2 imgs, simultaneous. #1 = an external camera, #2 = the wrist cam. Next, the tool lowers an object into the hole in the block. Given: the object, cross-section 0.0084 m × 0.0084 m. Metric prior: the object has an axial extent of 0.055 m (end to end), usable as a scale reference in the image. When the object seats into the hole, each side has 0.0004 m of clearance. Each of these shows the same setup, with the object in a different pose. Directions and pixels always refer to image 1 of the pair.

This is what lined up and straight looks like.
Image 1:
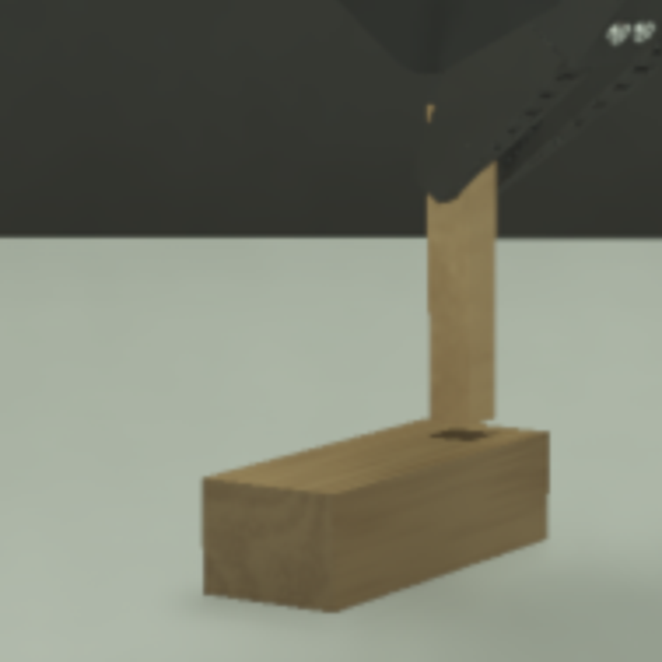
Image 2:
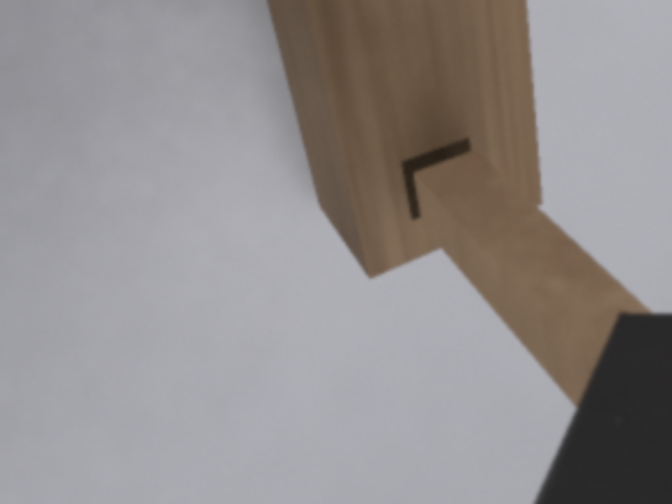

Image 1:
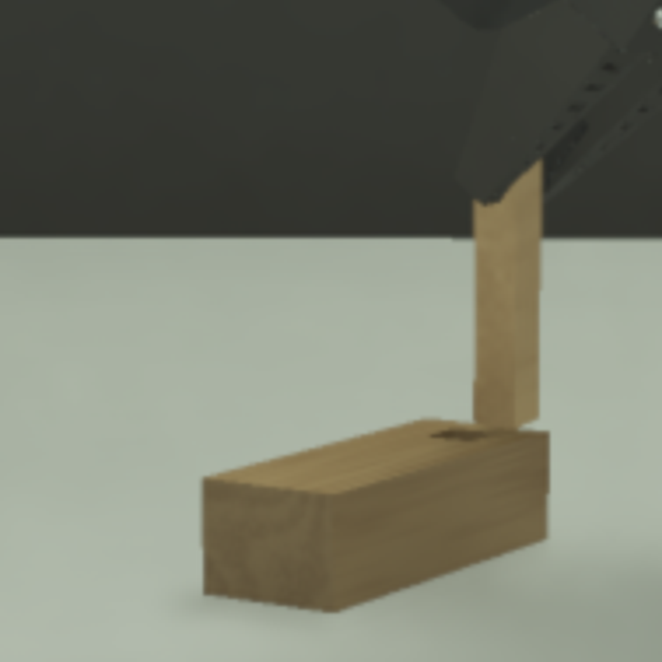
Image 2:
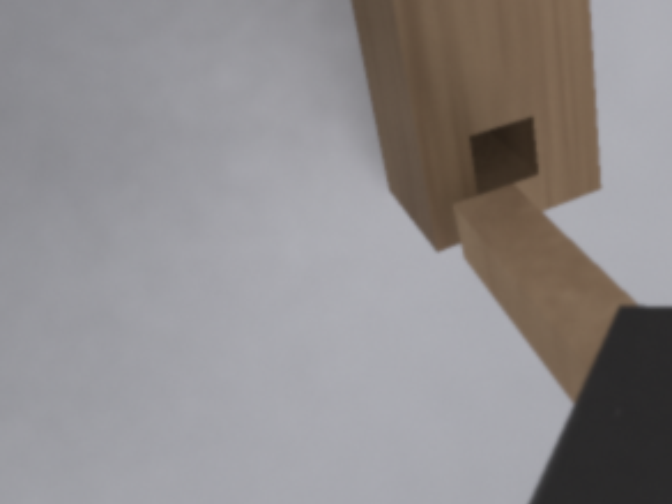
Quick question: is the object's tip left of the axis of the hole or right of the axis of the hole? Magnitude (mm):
right, 8 mm

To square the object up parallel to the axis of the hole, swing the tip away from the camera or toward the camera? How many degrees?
toward, 5.7 degrees

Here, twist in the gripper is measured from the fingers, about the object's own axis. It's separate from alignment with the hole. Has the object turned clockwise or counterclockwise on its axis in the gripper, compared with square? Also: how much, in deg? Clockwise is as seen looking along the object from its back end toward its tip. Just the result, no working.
counterclockwise, 0.5 degrees

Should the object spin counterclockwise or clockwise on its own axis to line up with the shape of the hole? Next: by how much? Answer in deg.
clockwise, 0.9 degrees

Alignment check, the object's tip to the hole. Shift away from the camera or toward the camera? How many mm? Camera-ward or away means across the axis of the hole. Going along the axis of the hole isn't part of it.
toward, 4 mm

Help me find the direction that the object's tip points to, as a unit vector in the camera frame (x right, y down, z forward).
[-0.04, 0.96, 0.28]

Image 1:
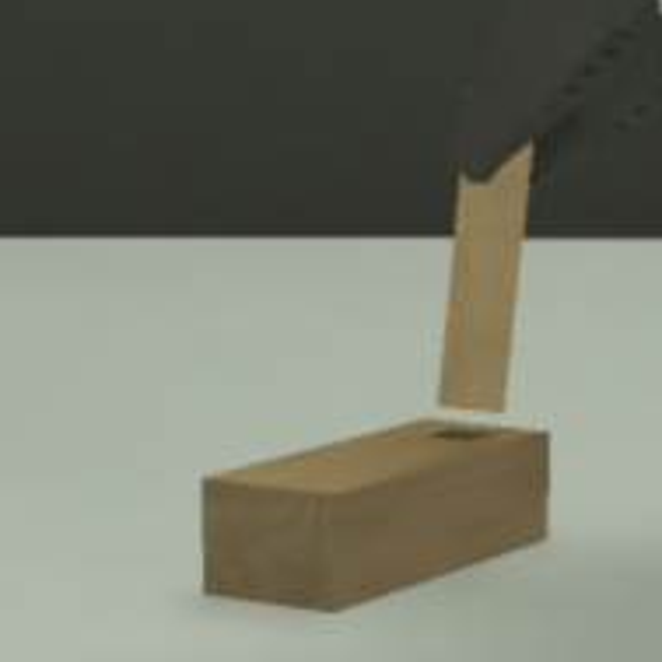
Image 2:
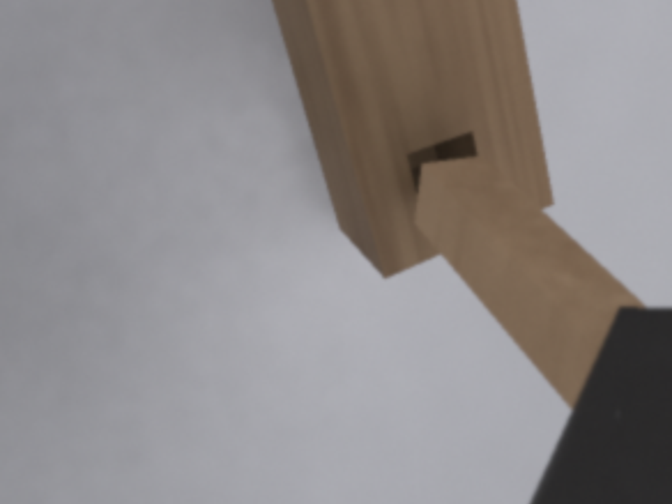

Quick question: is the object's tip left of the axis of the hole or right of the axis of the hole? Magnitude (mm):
right, 1 mm

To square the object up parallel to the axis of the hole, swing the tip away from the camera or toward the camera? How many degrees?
away, 9.6 degrees

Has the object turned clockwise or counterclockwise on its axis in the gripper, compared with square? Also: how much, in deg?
clockwise, 15.2 degrees

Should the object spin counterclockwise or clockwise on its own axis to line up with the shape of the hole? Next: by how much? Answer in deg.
counterclockwise, 15.2 degrees

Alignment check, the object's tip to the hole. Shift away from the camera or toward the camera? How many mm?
away, 1 mm

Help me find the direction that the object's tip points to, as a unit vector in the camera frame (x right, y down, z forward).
[-0.11, 0.99, 0.01]

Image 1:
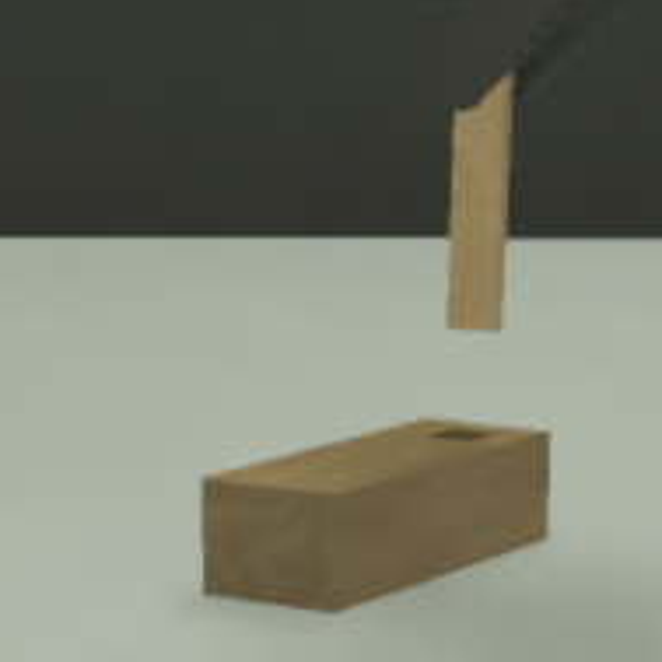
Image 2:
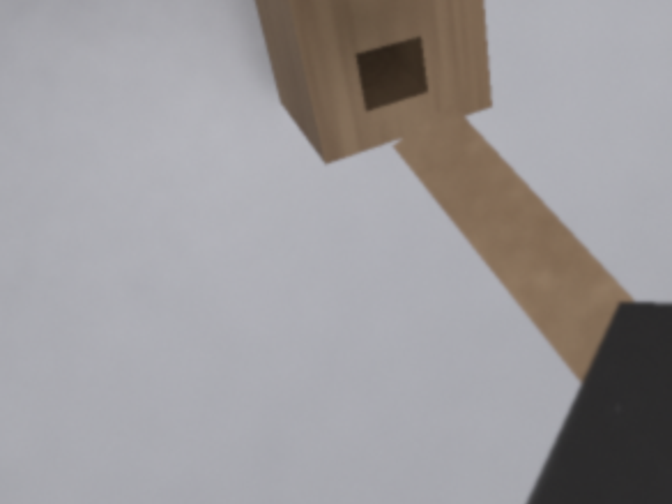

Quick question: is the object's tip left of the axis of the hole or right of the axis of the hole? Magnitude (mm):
right, 2 mm

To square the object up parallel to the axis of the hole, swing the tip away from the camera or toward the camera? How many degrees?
away, 5.3 degrees

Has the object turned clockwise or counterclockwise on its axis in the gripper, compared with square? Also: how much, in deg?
counterclockwise, 22.8 degrees

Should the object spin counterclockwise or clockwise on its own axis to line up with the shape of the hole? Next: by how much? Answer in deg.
clockwise, 22.7 degrees

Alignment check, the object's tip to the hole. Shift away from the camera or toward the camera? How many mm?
away, 1 mm

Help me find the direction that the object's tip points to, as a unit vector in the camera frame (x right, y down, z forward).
[-0.05, 0.99, 0.09]

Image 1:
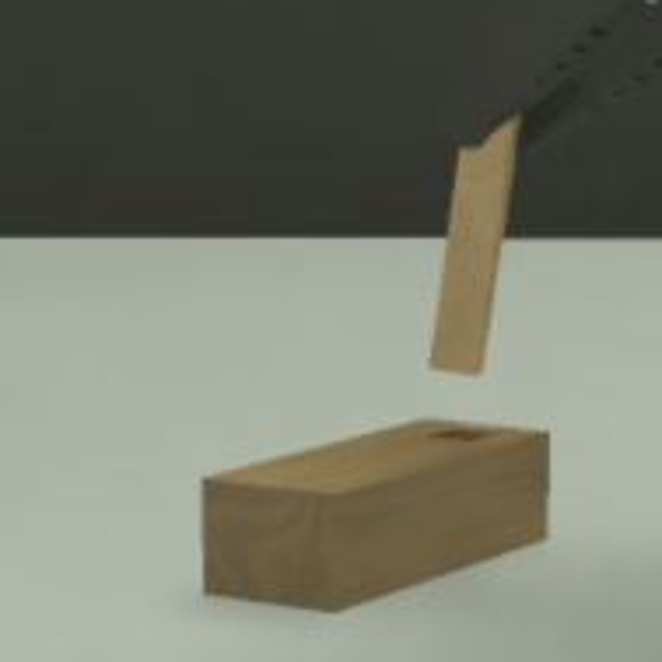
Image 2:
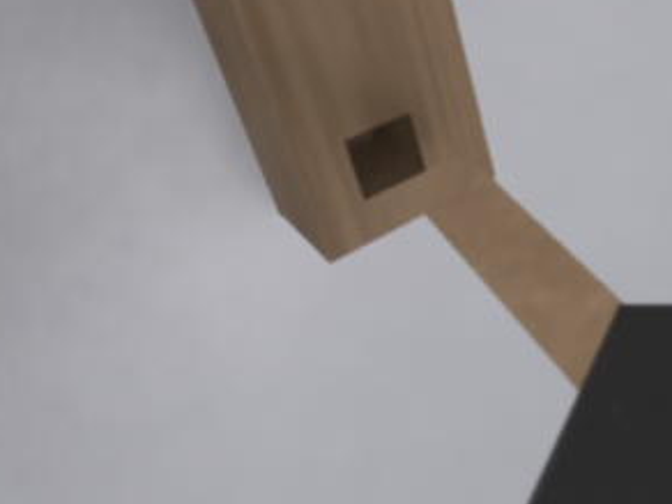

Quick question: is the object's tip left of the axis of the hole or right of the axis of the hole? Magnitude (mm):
left, 1 mm

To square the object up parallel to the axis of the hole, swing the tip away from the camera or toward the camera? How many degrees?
away, 3.1 degrees

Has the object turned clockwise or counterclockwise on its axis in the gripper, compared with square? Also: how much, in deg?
counterclockwise, 26.4 degrees

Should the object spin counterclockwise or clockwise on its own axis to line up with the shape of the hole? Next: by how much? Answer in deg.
clockwise, 23.0 degrees

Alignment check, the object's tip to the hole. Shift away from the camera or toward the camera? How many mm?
toward, 3 mm

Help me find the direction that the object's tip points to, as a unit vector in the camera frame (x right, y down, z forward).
[-0.16, 0.98, 0.12]

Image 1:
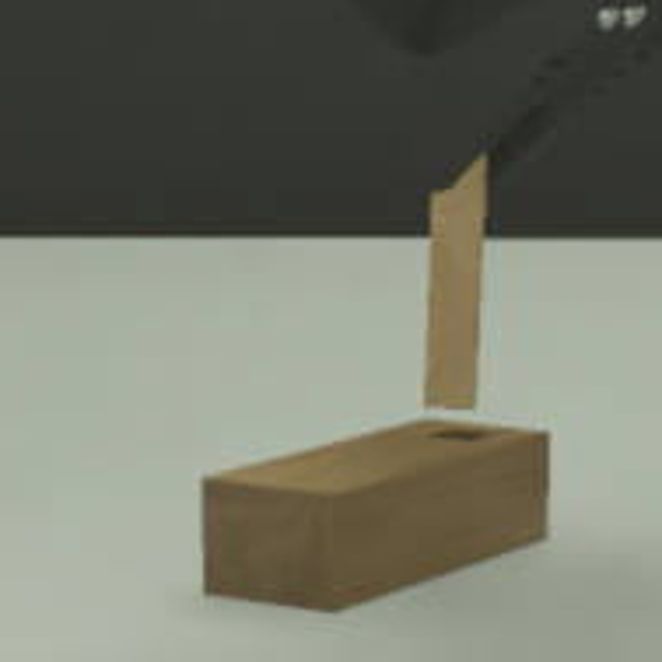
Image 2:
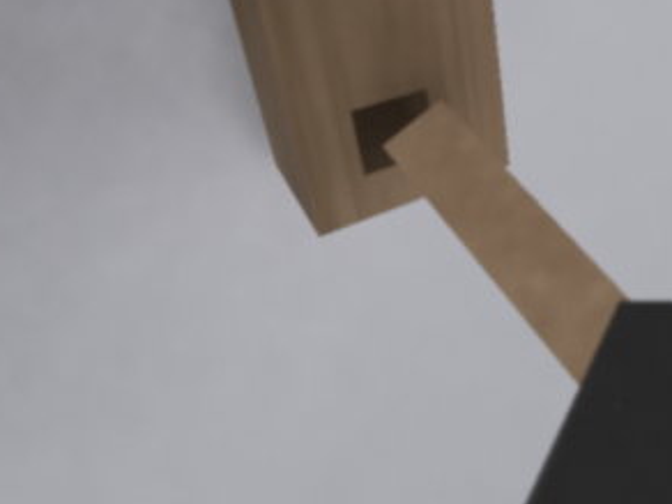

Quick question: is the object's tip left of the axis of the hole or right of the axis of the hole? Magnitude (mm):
left, 2 mm

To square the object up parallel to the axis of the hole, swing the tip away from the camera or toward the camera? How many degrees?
away, 11.2 degrees

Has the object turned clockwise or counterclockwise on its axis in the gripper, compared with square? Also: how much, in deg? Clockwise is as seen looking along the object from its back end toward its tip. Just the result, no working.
counterclockwise, 26.9 degrees

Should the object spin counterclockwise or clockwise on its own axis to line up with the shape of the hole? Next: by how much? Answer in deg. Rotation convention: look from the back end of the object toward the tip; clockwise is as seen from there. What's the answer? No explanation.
clockwise, 26.5 degrees

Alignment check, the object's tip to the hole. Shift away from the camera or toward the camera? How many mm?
toward, 1 mm

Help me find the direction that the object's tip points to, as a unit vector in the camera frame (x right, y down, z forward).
[-0.04, 1.00, -0.01]
